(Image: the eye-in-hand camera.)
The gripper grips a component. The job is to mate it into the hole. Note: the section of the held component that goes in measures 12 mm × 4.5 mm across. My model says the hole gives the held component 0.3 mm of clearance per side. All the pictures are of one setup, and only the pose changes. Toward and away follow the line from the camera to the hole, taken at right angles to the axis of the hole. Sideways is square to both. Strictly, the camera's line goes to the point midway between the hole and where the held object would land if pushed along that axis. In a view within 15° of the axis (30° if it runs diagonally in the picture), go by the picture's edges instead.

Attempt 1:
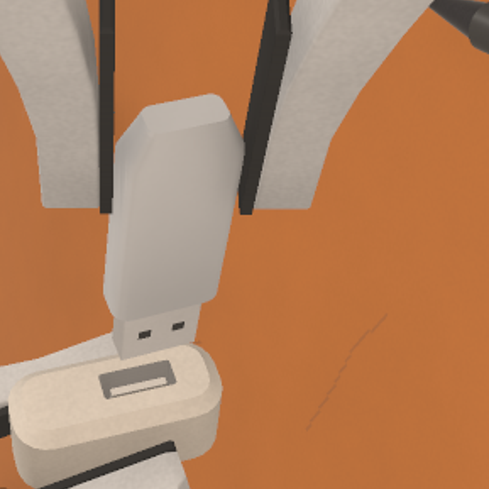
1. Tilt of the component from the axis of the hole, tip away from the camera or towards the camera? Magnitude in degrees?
Away, 1°
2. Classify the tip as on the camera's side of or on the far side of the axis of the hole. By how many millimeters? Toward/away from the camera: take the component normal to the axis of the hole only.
Camera's side, 5.9 mm
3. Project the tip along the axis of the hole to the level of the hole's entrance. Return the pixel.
(149, 410)
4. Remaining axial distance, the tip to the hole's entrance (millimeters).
19.7 mm

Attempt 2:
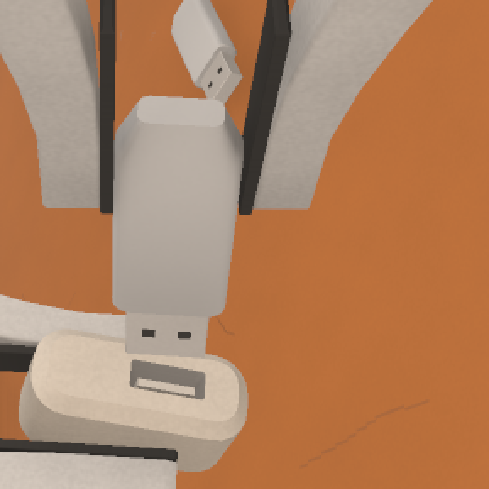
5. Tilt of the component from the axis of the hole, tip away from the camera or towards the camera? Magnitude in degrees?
Towards, 1°
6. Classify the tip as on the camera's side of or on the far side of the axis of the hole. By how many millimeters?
Camera's side, 2.9 mm
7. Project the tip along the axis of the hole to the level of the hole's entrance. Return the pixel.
(144, 383)
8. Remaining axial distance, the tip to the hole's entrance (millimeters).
13.8 mm

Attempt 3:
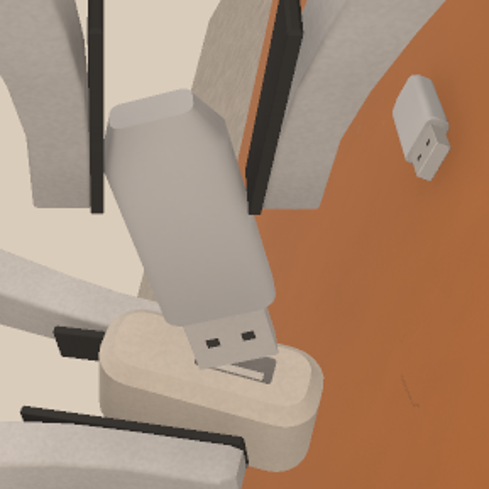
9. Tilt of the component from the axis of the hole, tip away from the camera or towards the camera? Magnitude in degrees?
Towards, 1°
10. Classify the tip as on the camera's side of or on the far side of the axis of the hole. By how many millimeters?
Camera's side, 5.5 mm
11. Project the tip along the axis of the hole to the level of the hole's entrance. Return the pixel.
(232, 390)
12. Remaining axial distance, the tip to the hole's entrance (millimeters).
10.6 mm

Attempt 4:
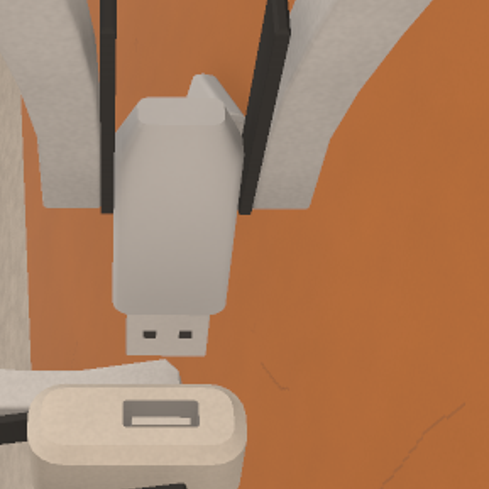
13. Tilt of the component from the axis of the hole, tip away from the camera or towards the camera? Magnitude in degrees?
0°
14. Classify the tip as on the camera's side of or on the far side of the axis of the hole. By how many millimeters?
0.0 mm
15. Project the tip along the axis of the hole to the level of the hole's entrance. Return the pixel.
(160, 413)
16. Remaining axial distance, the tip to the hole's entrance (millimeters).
19.4 mm

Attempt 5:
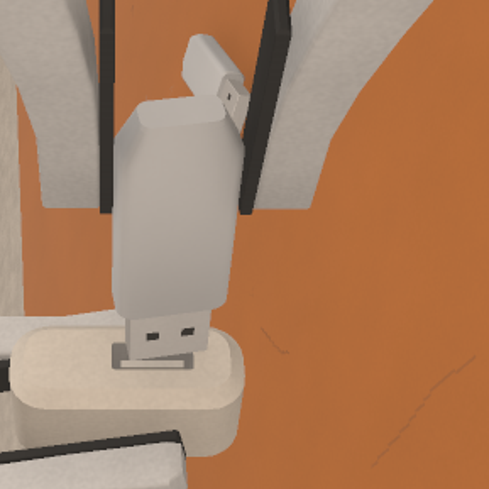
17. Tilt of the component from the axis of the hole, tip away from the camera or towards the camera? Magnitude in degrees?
0°
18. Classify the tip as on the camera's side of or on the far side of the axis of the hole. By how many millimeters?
Far side, 0.6 mm
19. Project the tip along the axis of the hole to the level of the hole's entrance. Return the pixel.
(165, 353)
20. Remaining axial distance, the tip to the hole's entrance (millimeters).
2.3 mm

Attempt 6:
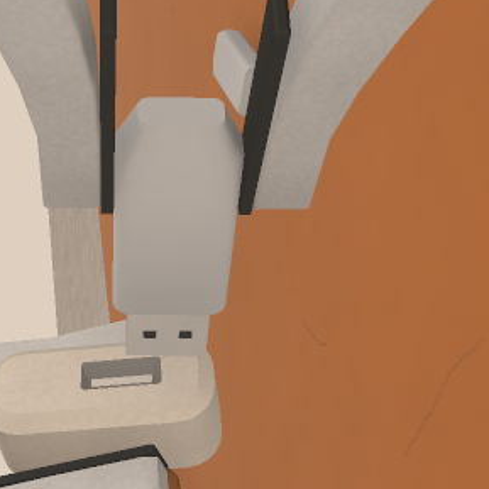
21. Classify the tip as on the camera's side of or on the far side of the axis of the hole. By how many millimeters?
Far side, 0.1 mm
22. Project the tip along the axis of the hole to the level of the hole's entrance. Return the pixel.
(168, 361)
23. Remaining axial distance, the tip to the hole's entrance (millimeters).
4.6 mm
